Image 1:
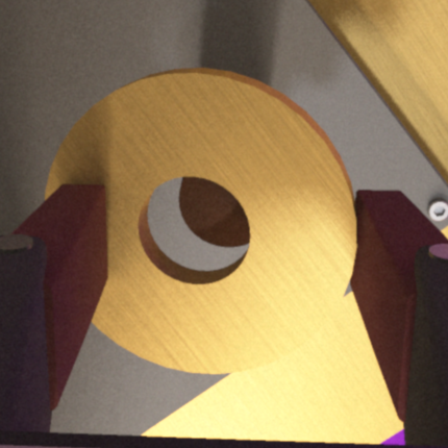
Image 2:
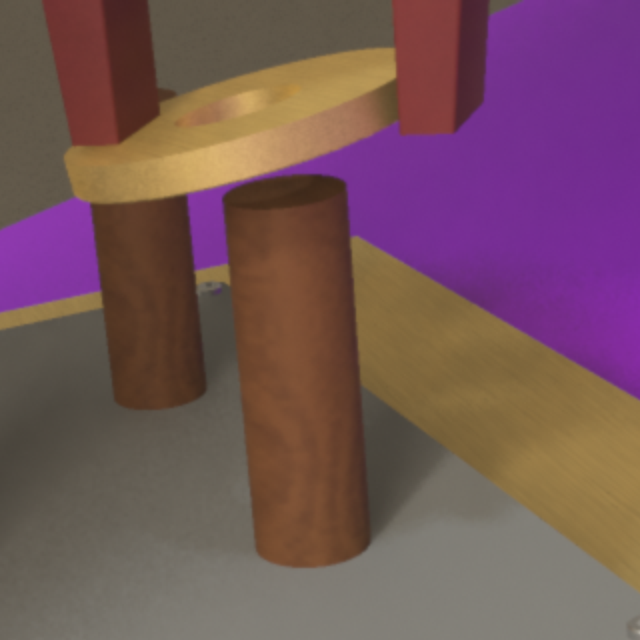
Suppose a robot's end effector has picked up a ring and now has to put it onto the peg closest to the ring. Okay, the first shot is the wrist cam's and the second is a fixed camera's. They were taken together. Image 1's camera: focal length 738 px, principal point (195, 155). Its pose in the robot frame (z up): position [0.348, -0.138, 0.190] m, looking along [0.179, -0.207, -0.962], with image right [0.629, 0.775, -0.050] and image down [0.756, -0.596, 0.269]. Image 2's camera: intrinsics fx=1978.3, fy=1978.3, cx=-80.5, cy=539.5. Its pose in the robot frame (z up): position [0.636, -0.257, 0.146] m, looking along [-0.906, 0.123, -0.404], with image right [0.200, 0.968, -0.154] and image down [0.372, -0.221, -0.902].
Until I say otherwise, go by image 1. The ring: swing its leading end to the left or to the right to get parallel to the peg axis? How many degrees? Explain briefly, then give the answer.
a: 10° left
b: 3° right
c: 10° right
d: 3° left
Leading end at (200, 219)
10 mm back along its center line: (186, 242)
If it were straight, that would be at (197, 243)
The difference has a component of 11.4 px to the left
At about 6.76 px/mm, that's 11.4 / 6.76 = 1.7 mm
Its tail end leans asin(1.7 / 10) = 10° that way, so its leading end points to the right
Answer: a

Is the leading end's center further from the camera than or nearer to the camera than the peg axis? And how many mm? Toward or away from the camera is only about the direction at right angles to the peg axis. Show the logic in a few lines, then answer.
Image 1: leading end at (200, 219), peg at (228, 200)
Image 2: leading end at (246, 143), peg at (284, 191)
Let g be the gap along the axis, d the offset away from image 1's camera, and s the offset to the right in image 1
s ≈ -4.4 mm
In image 1 it looks 3.1 mm out along the axis: 0.33 g + 0.94 d + 0.05 s = 3.1
In image 2 it looks 7.1 mm out along the axis: 0.96 g - 0.24 d - 0.1 s = 7.1
Solving: g = 7.2 mm, d = 1.0 mm
Answer: Further, 1.0 mm

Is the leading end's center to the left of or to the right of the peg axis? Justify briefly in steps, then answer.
Leading end at (200, 219), peg at (228, 200)
Gap along the axis ≈ 7.2 mm
Pushed straight on, it lands at (202, 204)
Its miss has a component of 26.1 px to the left
Scale that way ≈ 5.89 px/mm
Offset = 26.1 / 5.89 = 4.4 mm
Answer: Left
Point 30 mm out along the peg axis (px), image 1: (227, 276)
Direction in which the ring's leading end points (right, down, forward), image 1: [0.22, -0.26, 0.94]
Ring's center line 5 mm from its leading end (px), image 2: (237, 107)
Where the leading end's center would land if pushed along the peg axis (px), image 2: (251, 193)

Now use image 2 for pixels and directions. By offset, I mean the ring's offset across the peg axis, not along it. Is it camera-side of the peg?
No.

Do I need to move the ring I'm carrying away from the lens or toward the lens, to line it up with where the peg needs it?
I need to move it toward the lens.
